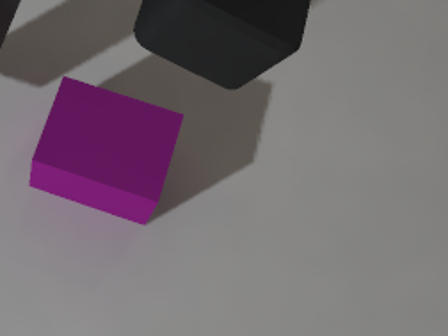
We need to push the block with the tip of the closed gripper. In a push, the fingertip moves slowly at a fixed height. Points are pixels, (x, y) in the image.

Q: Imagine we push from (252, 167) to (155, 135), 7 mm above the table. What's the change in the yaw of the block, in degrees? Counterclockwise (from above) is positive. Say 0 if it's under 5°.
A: 16
